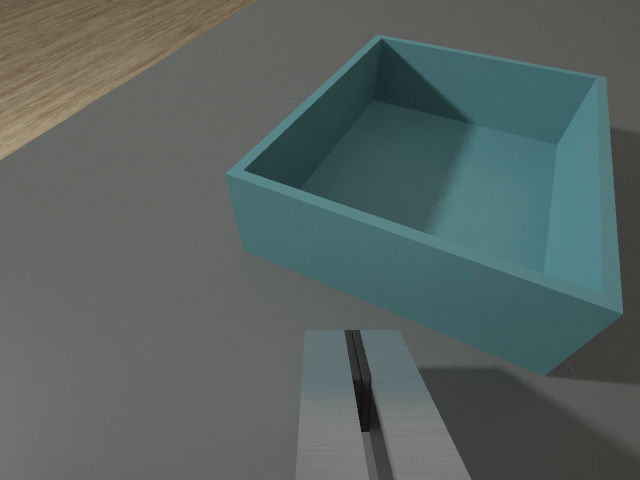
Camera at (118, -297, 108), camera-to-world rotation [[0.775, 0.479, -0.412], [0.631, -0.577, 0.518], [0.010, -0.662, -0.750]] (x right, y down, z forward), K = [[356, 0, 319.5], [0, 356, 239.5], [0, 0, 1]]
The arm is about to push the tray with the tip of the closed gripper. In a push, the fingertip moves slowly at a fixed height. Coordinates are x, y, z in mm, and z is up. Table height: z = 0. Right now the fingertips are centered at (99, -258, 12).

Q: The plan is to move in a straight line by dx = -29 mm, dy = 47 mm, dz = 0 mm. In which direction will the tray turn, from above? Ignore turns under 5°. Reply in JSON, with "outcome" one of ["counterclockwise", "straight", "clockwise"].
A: {"outcome": "clockwise"}

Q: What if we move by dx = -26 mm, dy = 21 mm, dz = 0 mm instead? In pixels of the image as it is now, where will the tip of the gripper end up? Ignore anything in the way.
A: (324, 260)

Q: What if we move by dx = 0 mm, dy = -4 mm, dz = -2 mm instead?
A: (342, 365)
